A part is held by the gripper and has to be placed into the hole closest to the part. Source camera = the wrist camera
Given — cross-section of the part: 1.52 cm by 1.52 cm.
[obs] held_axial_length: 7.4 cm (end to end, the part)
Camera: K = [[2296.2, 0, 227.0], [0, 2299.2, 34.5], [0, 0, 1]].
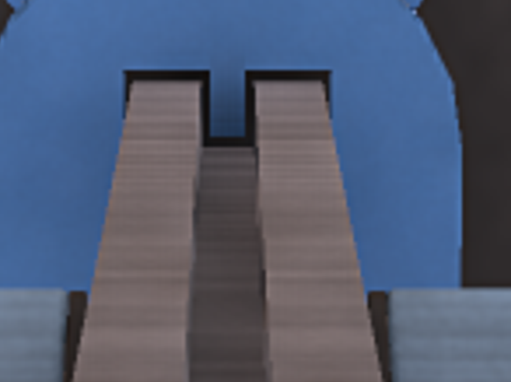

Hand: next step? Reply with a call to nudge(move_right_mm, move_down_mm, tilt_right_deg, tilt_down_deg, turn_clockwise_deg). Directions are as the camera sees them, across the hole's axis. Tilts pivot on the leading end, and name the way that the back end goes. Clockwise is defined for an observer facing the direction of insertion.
nudge(0.0, 0.2, 0, 0, 0)
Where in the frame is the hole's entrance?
(227,172)
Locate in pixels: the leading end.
(227,173)
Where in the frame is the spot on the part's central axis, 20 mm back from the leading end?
(227,240)
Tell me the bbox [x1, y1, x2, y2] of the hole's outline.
[123, 70, 331, 272]
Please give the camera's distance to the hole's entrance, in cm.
18.7 cm
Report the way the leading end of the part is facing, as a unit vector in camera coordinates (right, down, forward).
[0.00, -0.18, 0.98]
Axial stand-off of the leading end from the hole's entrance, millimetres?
Unclear from nearly end-on: about 0 to 4 mm. A look from the side would settle it.
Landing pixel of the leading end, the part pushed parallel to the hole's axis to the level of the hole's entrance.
(227,170)
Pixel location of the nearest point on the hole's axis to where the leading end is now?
(227,175)
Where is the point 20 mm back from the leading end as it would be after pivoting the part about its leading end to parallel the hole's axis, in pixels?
(228,240)
